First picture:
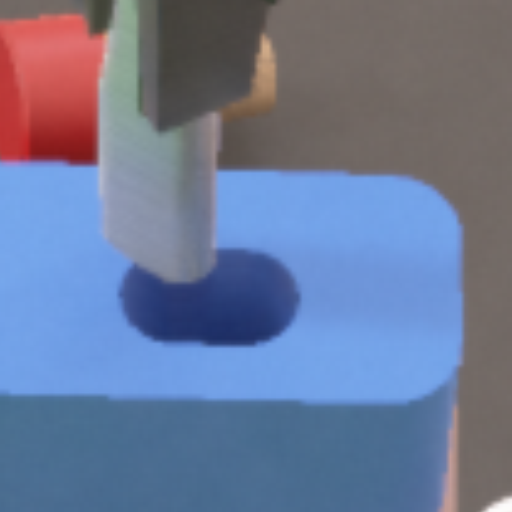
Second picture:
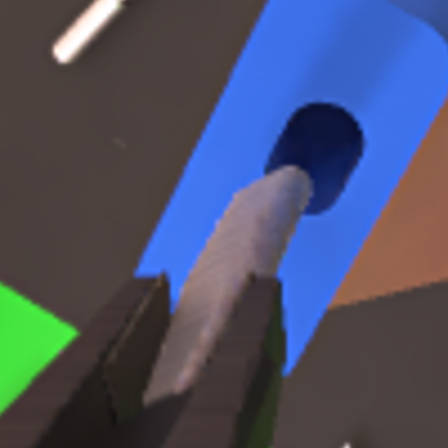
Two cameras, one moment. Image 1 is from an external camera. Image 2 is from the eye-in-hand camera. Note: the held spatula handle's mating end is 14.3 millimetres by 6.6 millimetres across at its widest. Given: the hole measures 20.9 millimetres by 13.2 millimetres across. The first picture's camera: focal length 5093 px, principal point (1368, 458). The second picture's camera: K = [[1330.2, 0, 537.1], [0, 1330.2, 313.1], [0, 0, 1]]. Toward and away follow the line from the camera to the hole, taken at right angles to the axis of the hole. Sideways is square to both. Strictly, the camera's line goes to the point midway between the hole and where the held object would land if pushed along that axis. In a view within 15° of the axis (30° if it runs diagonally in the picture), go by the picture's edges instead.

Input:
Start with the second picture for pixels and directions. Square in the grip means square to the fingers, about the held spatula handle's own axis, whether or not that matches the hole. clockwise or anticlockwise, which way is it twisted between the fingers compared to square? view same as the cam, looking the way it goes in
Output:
anticlockwise

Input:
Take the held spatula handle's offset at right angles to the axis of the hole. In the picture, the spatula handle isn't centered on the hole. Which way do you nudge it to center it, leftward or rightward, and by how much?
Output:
Rightward, 3.5 mm

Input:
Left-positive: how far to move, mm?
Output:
-3.5 mm

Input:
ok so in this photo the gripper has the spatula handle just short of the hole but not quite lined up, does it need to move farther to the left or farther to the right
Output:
farther to the right

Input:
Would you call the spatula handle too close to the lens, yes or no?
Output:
No

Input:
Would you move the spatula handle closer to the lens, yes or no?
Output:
Yes

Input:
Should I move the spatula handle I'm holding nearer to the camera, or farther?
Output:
I should move it nearer.

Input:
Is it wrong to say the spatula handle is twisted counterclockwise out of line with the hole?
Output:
Yes

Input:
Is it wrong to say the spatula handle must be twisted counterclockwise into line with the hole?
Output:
No

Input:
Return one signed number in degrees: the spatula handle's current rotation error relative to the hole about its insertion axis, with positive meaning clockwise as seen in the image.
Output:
31
